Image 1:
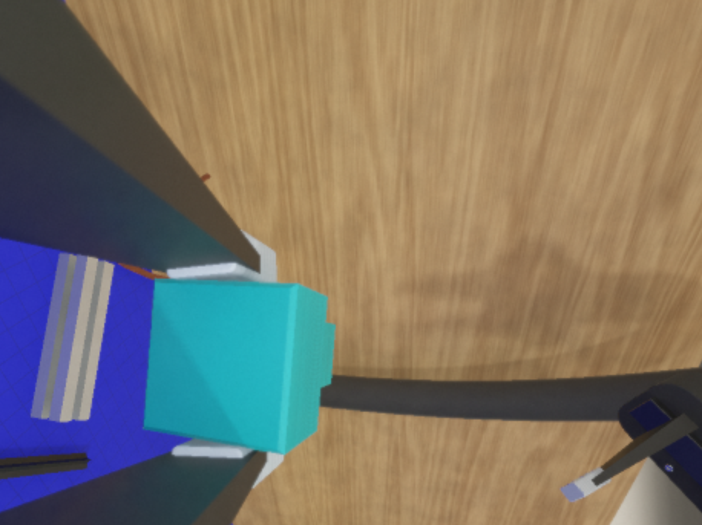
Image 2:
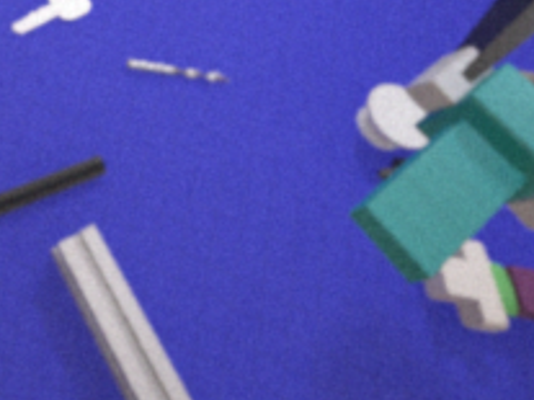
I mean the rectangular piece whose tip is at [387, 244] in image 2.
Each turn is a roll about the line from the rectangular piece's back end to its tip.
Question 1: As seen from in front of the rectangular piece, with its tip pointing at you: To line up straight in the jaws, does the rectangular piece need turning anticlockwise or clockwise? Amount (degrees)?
7.0° clockwise
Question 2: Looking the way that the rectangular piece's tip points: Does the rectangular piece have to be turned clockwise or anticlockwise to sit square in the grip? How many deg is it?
7.0° anticlockwise
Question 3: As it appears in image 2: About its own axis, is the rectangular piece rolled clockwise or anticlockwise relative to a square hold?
Anticlockwise
